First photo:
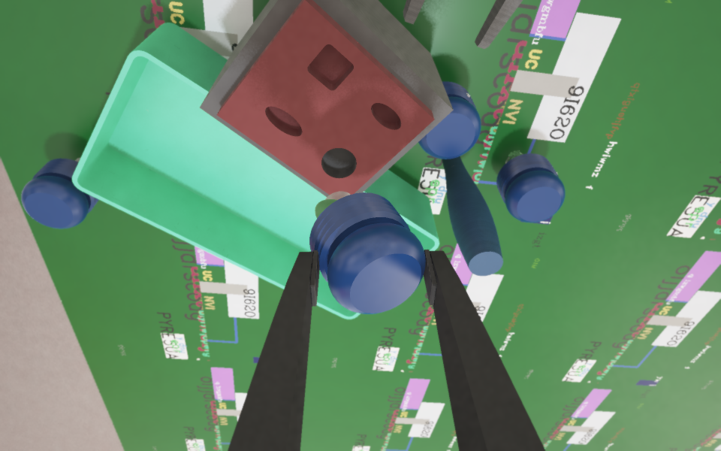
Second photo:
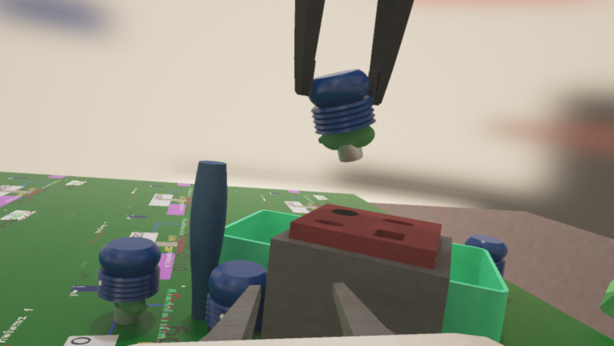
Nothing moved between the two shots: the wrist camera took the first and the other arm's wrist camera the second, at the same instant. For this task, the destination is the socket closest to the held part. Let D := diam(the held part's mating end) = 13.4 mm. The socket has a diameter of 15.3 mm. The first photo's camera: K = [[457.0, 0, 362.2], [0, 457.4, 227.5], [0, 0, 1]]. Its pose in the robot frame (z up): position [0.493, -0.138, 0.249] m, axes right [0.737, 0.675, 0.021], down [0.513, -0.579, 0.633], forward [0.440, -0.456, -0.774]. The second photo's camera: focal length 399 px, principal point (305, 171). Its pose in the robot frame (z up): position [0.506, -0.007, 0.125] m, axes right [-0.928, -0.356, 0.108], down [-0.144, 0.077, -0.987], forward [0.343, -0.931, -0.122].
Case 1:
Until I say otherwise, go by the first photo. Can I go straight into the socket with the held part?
Not yet. Tilt the held part's rear end 20 deg left and 3 deg away from the camera, pivoting on its leading end. Then push it straight in.
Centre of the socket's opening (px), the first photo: (339, 163)
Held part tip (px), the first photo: (337, 205)
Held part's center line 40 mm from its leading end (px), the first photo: (378, 272)
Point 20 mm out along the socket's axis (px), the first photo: (338, 189)
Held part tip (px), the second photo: (351, 158)
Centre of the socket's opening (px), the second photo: (345, 212)
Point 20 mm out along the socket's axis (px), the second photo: (349, 176)
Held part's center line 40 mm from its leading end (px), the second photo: (337, 85)
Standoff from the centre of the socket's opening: 30.2 mm
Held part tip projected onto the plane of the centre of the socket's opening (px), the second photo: (344, 212)
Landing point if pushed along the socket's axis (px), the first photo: (339, 164)
